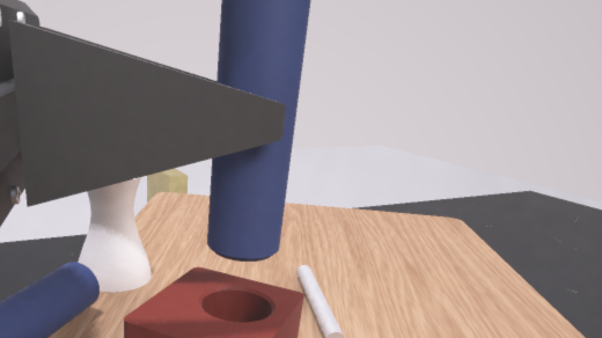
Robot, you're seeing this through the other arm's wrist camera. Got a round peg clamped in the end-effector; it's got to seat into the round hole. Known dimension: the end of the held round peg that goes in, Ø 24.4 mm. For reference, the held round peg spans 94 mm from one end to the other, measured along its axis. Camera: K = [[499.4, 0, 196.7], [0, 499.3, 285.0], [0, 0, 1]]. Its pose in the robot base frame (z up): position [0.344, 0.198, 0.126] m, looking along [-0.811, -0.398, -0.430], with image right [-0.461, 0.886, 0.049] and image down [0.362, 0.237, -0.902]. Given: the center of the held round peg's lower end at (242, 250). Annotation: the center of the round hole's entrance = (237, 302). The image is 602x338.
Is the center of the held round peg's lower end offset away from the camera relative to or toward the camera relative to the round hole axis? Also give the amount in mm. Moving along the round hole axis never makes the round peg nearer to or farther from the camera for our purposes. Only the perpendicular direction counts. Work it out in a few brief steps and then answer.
Tip at (242, 250), round hole at (237, 302)
Gap along the axis ≈ 19.4 mm
Pushed straight in, it lands at (237, 301)
Its miss has a component of 2.0 px away from the camera
Scale that way ≈ 1.28 px/mm
Offset = 2.0 / 1.28 = 1.6 mm
Answer: Away, 1.6 mm
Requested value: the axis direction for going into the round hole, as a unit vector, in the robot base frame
[0.00, 0.00, -1.00]
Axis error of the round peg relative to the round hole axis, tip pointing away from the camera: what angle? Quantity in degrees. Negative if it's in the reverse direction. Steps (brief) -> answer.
If it were straight, the round peg would be seen about 69° from end-on
It's seen about 69° from end-on
Its tail end leans 69 - 69 = 0°
Answer: 0
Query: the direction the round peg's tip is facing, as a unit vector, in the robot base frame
[0.00, 0.00, -1.00]
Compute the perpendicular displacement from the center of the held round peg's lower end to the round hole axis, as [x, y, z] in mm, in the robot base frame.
[1.5, 0.4, 0.0]
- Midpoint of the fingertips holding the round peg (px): (265, 113)
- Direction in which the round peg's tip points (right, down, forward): [-0.05, 0.90, 0.43]
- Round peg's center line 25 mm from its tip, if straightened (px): (249, 176)
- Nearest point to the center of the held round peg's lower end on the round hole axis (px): (241, 251)
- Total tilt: 0 degrees
